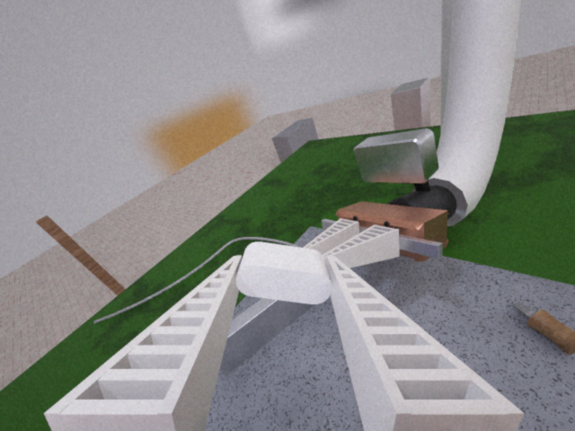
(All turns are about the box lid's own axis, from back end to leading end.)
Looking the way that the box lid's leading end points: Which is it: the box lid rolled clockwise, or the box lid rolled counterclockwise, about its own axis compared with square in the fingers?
clockwise

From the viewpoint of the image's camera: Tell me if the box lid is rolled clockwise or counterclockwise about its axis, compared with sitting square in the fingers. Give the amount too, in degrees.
clockwise, 9°

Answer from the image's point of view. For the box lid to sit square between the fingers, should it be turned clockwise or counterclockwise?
counterclockwise

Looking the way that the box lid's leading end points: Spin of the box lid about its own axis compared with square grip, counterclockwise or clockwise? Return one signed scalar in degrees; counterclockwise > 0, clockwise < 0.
-9

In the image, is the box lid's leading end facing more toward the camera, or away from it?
away
